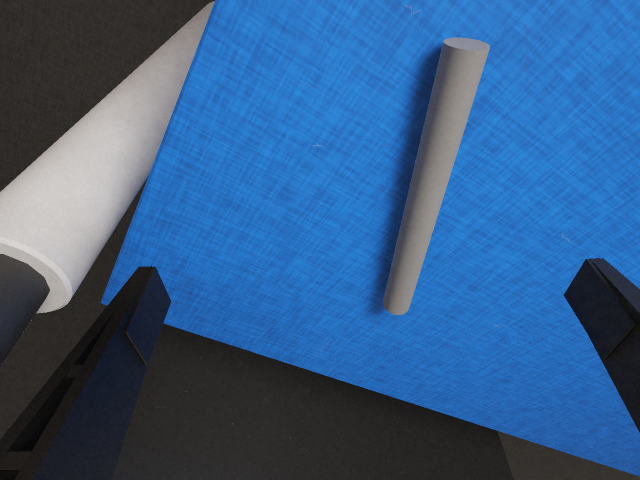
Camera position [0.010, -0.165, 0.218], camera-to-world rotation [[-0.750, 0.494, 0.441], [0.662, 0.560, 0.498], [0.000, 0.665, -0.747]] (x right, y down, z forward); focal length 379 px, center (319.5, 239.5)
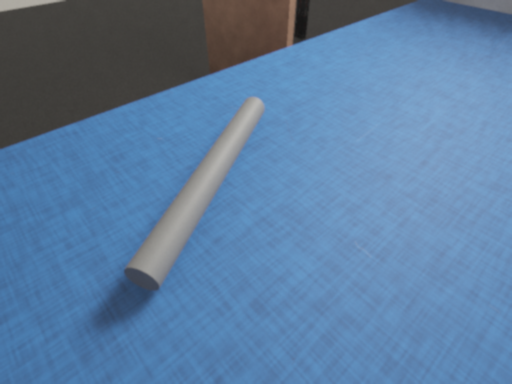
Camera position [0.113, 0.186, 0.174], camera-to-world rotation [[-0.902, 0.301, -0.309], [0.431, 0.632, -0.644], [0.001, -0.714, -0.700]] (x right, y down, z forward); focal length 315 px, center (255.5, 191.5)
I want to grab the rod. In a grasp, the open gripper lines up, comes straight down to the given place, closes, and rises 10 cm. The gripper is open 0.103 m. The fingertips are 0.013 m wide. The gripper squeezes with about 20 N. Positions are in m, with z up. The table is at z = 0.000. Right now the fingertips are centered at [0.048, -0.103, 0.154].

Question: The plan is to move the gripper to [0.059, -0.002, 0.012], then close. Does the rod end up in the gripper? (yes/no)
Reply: yes

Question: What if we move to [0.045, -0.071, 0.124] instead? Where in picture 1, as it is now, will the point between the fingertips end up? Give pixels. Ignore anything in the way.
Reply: [423, 258]

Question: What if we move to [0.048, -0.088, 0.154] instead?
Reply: [400, 309]

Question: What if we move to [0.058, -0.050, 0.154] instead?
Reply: [437, 375]
